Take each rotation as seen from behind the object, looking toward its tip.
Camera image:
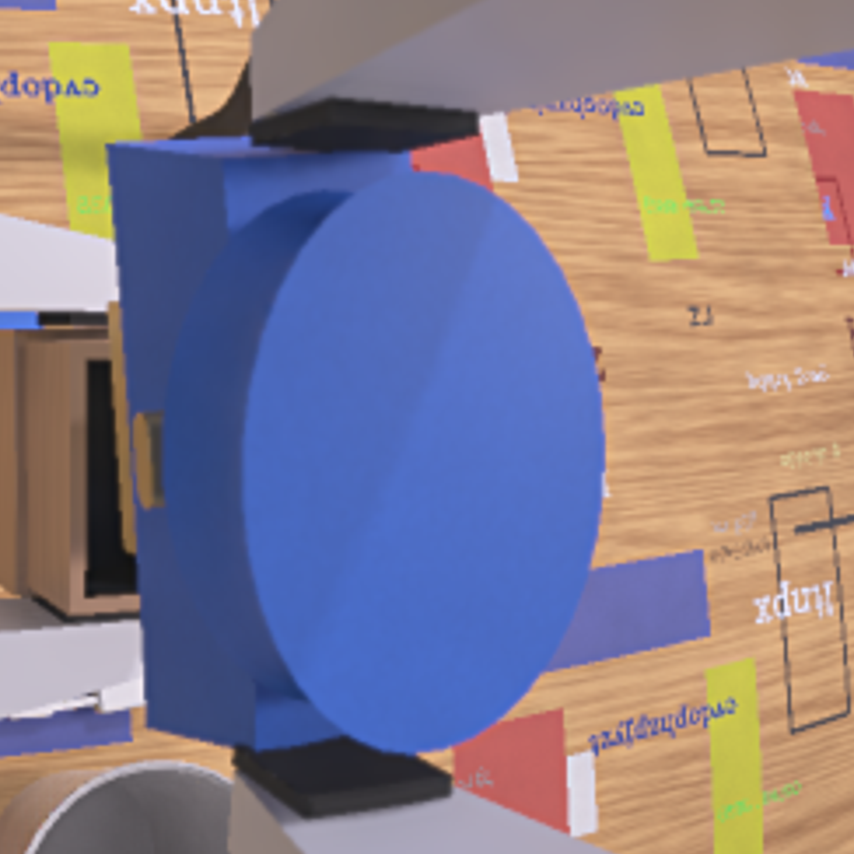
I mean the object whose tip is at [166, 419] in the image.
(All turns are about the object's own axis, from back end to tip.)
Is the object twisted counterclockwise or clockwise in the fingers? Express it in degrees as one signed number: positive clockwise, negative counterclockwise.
-5.5
